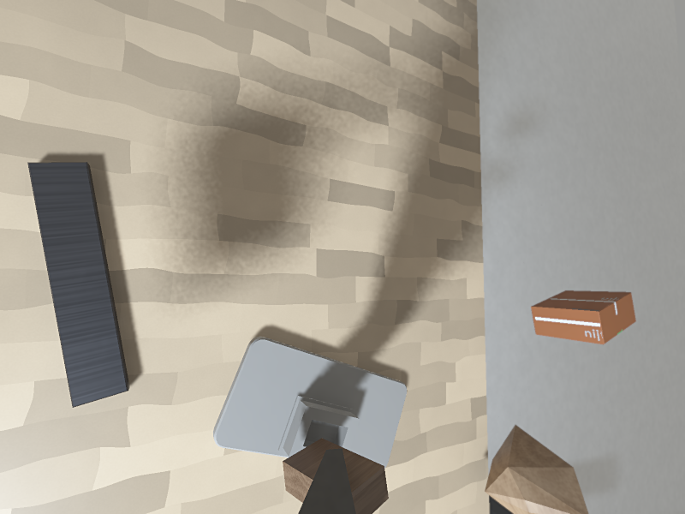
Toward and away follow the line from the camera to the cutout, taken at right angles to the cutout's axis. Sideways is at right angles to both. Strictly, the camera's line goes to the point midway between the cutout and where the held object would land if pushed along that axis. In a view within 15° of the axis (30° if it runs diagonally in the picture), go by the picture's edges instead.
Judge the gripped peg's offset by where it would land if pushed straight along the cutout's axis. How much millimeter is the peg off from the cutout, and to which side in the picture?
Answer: 18 mm to the left

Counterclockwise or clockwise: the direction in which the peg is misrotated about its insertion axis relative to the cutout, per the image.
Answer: counterclockwise

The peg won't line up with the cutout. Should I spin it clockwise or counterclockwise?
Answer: Spin it 28° clockwise.

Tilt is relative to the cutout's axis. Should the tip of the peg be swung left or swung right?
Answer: It should be swung right.
